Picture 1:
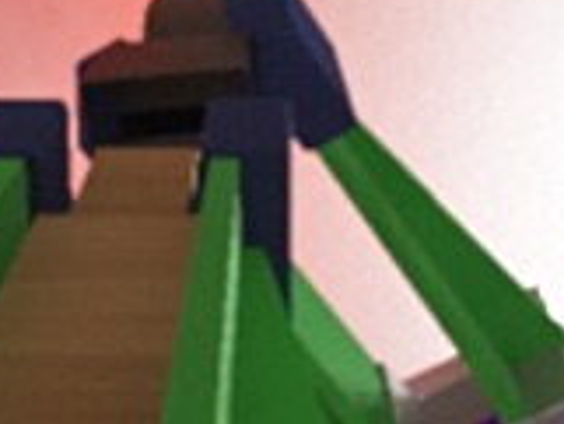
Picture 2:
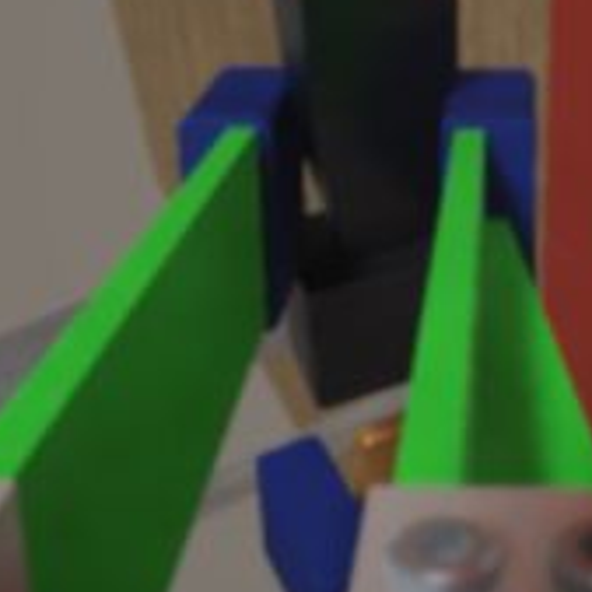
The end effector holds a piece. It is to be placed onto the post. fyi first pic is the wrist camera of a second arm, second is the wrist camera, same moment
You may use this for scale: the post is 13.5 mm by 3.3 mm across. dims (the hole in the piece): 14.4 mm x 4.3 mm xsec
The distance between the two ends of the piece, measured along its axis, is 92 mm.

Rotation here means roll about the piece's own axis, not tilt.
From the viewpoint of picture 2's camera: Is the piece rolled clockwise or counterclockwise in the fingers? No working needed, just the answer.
Counterclockwise
